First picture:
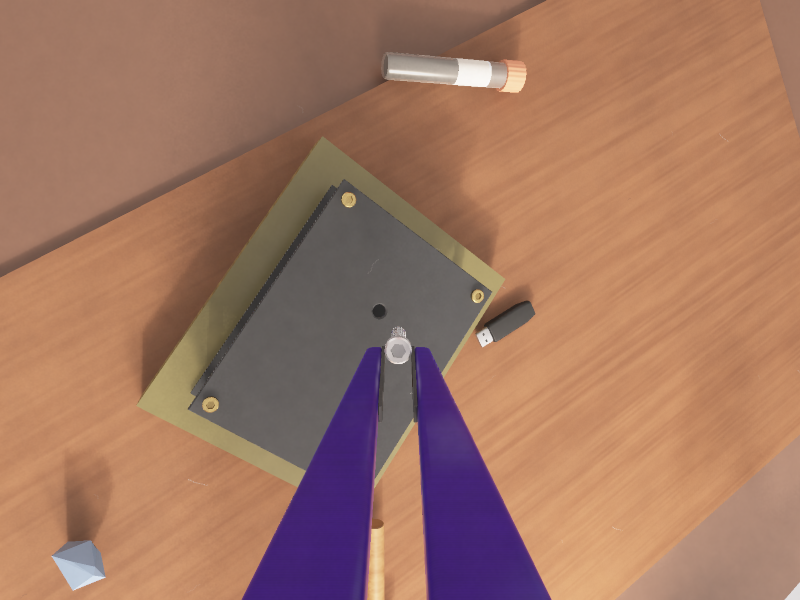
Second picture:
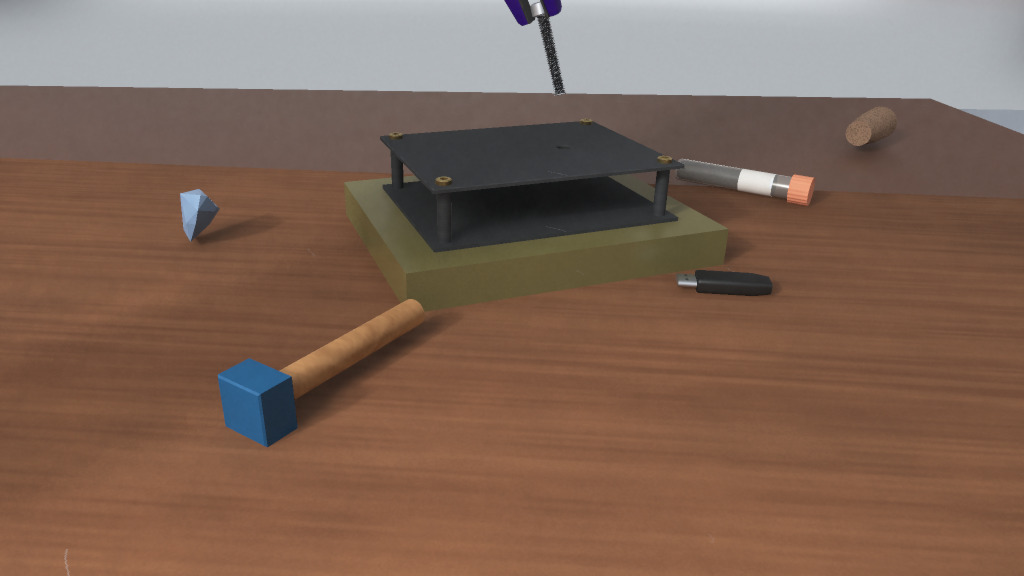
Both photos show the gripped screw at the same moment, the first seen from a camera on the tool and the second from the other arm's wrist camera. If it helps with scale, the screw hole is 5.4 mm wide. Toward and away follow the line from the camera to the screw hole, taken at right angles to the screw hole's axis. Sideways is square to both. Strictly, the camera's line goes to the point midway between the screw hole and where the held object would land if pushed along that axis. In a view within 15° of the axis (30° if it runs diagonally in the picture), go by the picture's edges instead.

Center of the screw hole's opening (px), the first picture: [379, 311]
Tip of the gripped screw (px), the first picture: [398, 333]
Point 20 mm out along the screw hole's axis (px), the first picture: [396, 318]
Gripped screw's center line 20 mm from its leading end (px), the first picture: [398, 342]
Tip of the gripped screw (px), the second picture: [560, 94]
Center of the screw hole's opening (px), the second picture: [563, 146]
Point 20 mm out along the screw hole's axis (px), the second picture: [566, 97]
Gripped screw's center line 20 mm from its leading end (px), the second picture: [548, 42]
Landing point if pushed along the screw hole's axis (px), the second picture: [557, 149]
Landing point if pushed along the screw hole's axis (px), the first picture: [380, 324]
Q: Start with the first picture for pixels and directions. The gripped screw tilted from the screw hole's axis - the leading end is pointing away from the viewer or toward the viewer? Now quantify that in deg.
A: 18° away
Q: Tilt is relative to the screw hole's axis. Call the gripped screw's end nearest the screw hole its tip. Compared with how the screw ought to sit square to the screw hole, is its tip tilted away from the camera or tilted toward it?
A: Away from the camera
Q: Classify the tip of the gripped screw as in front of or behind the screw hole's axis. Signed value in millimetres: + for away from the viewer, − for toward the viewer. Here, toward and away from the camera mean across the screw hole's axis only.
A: 2.5
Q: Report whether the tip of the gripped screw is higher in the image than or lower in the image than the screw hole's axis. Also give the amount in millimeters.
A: 4.6 mm lower
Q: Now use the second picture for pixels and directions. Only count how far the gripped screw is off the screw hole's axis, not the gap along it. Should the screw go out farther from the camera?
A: Yes
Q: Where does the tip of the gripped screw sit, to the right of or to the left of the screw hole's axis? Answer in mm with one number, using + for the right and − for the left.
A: -2.3
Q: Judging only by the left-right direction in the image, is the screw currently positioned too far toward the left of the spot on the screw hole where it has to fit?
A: Yes
